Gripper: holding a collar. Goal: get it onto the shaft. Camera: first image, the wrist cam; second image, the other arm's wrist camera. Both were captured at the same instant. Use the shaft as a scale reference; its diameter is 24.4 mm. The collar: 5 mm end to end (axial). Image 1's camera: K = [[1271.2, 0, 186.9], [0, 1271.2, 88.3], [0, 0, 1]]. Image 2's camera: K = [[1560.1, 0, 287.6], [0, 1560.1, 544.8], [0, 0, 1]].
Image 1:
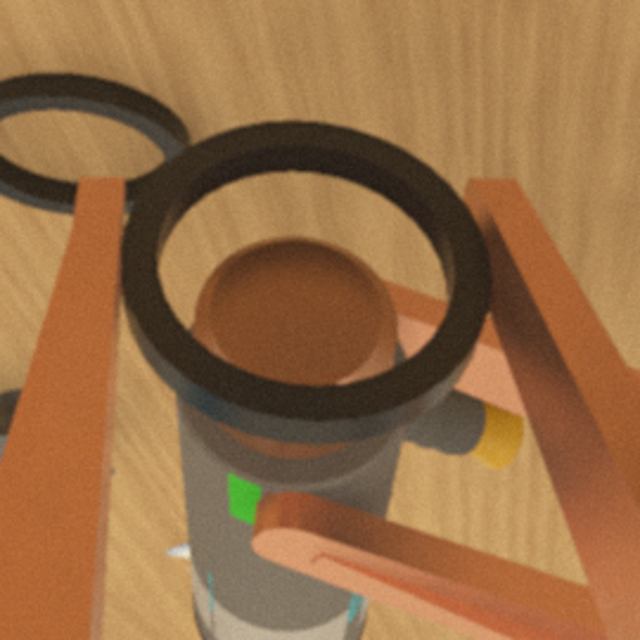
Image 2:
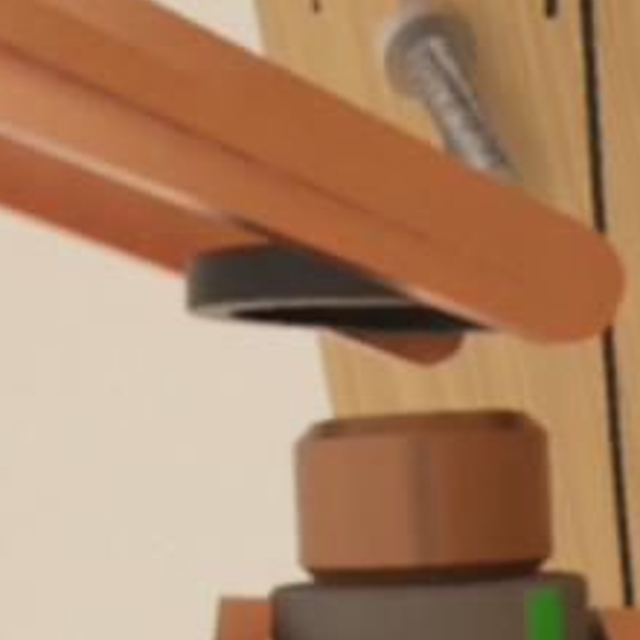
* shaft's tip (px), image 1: [295, 312]
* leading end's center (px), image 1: [301, 281]
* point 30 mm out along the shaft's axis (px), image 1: [304, 157]
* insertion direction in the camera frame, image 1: [0.04, 0.65, 0.76]
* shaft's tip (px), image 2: [418, 417]
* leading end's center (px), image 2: [397, 318]
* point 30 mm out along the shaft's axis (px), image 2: [403, 100]
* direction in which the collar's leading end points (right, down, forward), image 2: [-0.02, 1.00, 0.07]
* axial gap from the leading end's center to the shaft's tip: 9.4 mm
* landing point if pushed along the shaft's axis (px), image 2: [402, 417]
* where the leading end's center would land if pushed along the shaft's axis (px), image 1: [299, 324]

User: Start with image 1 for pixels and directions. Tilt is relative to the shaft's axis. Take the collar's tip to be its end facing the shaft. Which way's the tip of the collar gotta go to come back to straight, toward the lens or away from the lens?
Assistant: Away

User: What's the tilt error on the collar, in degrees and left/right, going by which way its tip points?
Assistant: 3° left

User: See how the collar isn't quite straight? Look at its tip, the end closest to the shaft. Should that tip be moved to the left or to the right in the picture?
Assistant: Right

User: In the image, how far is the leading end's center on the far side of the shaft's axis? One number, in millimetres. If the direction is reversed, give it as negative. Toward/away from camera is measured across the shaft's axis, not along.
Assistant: -1.6

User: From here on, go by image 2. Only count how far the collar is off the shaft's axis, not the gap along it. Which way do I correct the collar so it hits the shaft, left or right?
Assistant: right

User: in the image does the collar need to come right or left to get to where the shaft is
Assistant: right
